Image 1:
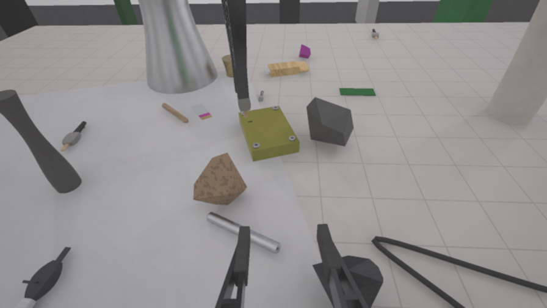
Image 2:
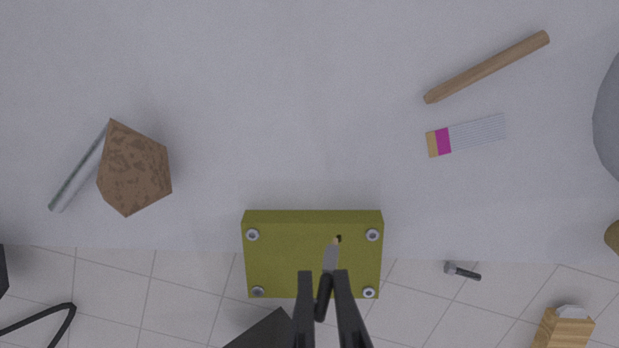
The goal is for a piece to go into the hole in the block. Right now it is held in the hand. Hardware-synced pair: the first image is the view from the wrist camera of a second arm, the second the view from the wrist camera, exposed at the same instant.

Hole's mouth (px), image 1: (250, 121)
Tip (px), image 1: (246, 116)
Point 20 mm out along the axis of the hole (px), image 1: (248, 104)
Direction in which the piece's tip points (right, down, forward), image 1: [0.03, 0.64, 0.77]
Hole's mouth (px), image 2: (339, 238)
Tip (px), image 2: (335, 241)
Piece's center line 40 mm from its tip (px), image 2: (322, 301)
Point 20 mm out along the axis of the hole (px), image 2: (341, 265)
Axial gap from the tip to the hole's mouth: 8.0 mm
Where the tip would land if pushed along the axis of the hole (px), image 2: (334, 231)
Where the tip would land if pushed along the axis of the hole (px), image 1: (246, 123)
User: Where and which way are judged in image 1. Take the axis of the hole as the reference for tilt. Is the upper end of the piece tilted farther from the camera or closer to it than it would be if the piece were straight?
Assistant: closer
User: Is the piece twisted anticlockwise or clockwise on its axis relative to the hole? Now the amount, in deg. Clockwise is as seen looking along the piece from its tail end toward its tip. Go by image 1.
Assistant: Hard to tell from this view: probably between 23° clockwise and 8° anticlockwise. I'd look again from closer, or from another side.
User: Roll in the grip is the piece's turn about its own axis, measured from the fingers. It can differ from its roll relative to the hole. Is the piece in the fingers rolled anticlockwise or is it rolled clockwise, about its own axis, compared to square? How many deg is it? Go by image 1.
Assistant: Can't tell exactly from this view: somewhere between 25° clockwise and 7° anticlockwise. I'd look again from closer, or from another side.
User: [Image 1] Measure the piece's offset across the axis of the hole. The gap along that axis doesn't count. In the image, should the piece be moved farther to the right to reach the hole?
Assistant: Yes
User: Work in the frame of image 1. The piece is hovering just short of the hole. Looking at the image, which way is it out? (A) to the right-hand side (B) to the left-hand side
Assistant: B
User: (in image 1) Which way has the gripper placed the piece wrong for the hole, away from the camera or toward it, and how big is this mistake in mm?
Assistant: Toward the camera, 2.7 mm.
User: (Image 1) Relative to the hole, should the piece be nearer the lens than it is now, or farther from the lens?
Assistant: Farther
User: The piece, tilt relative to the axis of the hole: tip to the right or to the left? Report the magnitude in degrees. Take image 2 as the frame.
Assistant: Right, 9°
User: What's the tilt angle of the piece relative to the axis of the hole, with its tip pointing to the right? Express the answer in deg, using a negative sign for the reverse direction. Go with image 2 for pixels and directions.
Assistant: +9
